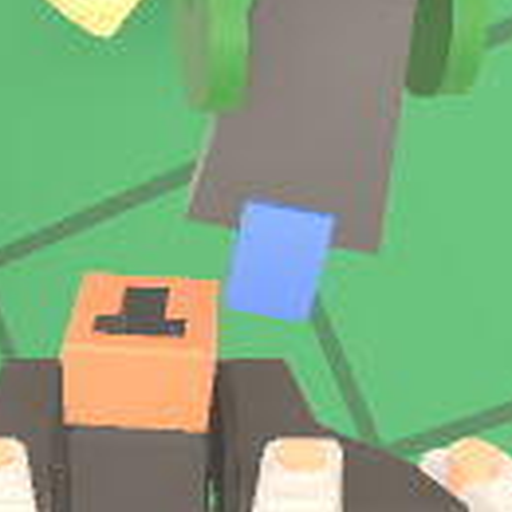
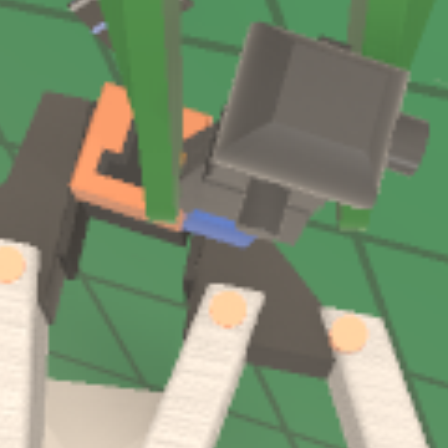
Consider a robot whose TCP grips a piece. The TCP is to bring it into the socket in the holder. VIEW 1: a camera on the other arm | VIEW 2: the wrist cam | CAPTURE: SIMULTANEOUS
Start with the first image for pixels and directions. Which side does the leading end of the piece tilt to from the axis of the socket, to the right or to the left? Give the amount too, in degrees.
left, 10 degrees

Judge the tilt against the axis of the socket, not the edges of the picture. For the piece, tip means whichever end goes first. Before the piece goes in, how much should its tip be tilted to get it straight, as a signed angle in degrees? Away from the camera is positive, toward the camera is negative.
+2°

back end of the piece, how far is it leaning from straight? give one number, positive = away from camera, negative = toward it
+2°

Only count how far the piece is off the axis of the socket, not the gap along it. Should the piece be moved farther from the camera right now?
Yes
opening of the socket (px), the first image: (142, 310)
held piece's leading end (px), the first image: (263, 297)
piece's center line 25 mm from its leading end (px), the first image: (327, 33)
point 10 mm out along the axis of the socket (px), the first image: (141, 217)
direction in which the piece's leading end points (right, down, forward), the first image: [-0.17, 0.86, 0.49]
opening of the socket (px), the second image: (140, 150)
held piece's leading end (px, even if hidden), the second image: (219, 209)
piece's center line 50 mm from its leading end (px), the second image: (310, 118)
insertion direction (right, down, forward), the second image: [-0.08, 0.09, 0.99]
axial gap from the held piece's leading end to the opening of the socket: 0.50 cm
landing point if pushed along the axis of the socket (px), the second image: (220, 216)
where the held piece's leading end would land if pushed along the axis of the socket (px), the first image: (261, 344)

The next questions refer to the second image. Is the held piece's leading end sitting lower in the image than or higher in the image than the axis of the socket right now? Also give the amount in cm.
lower, 0.78 cm

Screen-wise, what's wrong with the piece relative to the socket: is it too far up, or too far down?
It's too far down on the screen.
